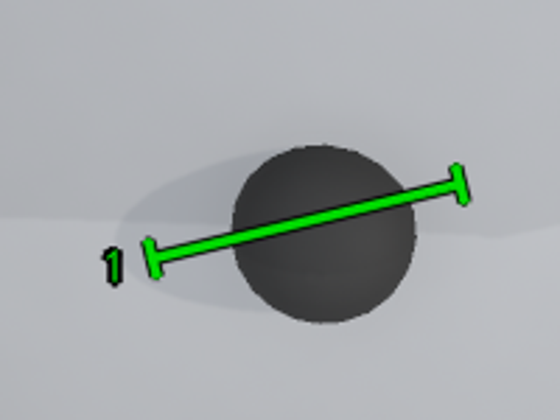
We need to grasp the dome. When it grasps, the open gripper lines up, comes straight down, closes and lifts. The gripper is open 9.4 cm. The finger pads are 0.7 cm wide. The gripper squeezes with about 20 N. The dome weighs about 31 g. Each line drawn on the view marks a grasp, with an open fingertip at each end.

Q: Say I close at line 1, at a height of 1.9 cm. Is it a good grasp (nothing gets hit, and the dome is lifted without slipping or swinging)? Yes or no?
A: No
